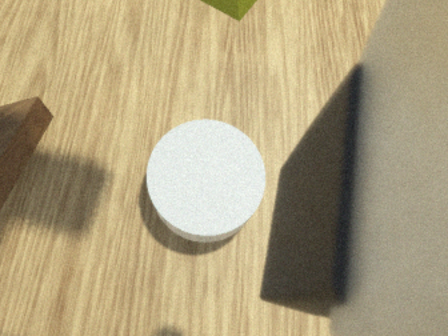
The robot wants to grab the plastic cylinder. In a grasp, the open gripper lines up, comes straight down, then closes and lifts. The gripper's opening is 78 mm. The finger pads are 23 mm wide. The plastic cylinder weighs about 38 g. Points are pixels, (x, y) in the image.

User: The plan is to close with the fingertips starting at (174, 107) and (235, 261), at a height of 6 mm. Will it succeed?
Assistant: Yes.
